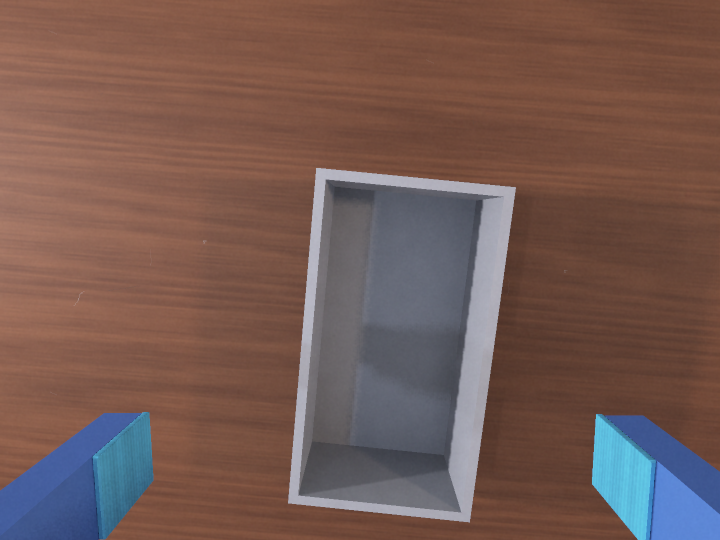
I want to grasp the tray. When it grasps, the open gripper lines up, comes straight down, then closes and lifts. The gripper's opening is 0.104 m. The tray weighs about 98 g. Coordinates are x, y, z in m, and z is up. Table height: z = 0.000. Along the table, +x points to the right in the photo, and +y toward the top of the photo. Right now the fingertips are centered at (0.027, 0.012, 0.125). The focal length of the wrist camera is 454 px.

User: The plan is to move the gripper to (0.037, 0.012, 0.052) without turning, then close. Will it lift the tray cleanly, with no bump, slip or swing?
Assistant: No

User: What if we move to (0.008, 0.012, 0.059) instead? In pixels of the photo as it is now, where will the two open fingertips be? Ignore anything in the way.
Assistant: (185, 358) and (457, 359)

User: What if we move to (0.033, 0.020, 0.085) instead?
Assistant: (229, 359) and (553, 359)

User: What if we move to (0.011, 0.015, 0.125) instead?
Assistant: (86, 433) and (525, 436)

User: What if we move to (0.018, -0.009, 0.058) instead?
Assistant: (214, 409) and (481, 411)

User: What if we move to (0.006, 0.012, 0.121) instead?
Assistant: (78, 436) and (499, 438)

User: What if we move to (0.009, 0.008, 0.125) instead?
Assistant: (81, 459) and (517, 462)
